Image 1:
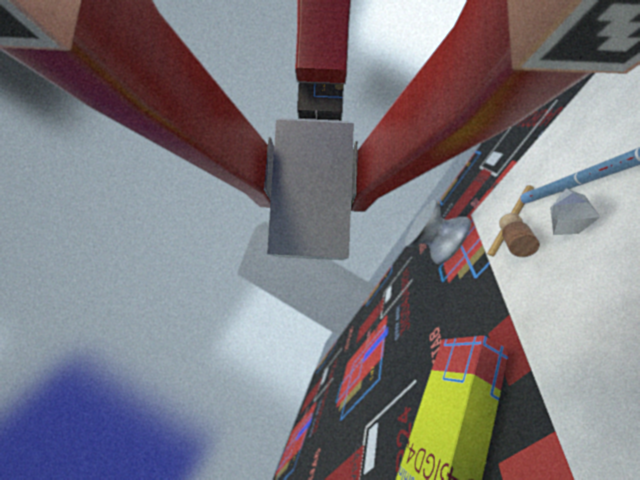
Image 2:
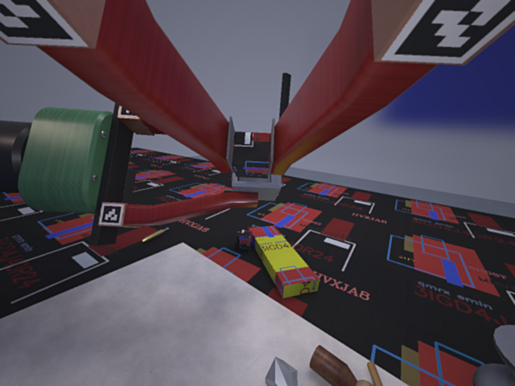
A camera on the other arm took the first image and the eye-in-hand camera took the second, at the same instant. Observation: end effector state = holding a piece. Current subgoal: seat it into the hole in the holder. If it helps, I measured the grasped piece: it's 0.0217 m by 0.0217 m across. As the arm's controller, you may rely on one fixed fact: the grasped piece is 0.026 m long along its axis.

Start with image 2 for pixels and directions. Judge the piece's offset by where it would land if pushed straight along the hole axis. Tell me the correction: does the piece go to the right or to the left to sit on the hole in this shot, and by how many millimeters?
To the right, 1.4 millimeters
